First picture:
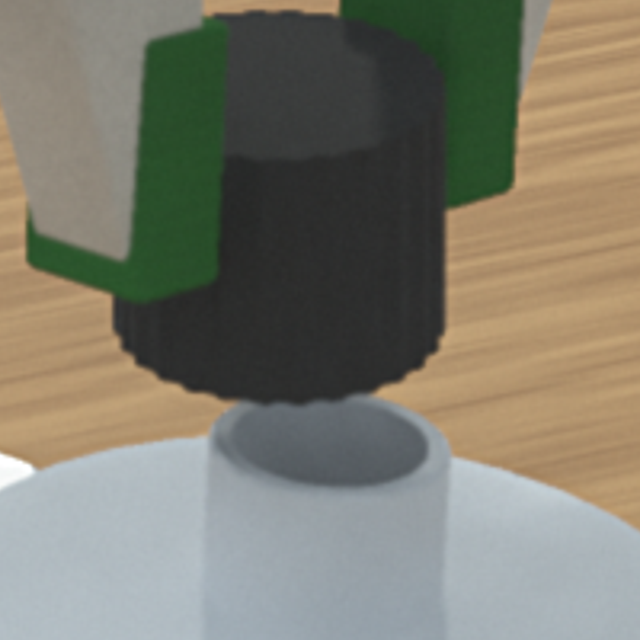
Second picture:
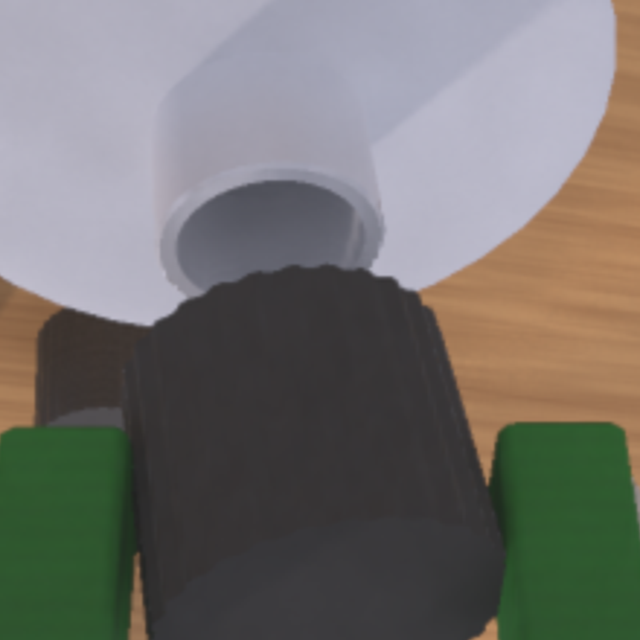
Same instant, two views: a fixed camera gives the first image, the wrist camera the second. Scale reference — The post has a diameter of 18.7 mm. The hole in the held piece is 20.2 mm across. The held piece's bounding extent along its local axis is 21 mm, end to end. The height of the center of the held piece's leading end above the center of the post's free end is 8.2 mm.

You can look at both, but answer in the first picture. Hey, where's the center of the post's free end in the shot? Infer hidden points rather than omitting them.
(329, 441)
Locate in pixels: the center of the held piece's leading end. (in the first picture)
(278, 323)
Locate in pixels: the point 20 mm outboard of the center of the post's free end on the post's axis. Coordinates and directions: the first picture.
(342, 208)
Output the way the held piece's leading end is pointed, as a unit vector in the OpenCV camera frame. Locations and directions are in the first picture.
[0.07, 0.93, 0.37]
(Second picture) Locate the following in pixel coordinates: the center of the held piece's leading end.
(283, 370)
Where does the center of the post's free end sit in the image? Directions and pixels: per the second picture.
(271, 245)
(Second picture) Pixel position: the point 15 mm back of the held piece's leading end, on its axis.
(317, 540)
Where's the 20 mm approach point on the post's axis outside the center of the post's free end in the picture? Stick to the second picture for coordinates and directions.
(294, 460)
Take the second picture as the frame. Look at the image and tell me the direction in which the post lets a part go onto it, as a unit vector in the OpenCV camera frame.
[-0.12, -0.66, 0.74]
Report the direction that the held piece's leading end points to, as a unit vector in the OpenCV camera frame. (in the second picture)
[-0.20, -0.66, 0.72]
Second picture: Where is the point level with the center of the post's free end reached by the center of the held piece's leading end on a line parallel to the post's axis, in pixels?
(274, 288)
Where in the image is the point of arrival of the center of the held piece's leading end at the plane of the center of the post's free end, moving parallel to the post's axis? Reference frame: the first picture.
(273, 417)
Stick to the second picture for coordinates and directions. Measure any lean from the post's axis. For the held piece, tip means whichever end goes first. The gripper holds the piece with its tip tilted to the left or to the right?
The tip is tilted to the left.
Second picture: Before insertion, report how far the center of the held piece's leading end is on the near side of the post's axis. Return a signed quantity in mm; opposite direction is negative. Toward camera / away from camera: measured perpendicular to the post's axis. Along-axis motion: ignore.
-5.5
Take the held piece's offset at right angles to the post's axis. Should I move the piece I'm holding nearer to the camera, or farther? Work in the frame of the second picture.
I should move it nearer.
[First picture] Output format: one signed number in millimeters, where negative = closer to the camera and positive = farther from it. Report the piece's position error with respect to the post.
3.3
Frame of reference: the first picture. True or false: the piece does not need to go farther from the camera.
True
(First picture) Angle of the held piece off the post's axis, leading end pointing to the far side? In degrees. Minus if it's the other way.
3
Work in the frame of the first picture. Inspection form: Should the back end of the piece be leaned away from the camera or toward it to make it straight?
The back end should be leaned 3° away from the camera.
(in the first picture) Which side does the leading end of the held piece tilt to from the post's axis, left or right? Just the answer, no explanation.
Right
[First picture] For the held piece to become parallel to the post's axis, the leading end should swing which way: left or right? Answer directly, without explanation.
Left
